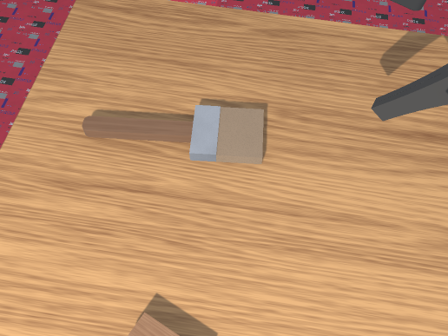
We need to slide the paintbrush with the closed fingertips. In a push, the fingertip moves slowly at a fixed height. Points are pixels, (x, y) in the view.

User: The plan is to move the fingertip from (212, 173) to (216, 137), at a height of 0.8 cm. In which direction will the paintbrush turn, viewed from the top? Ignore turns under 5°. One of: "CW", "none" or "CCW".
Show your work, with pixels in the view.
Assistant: In the view, it goes mostly up.
The center of mass is at (196, 132).
The push's line passes right of the center of mass.
Pushing up, right of the center of mass, turns it counterclockwise.
Answer: CCW
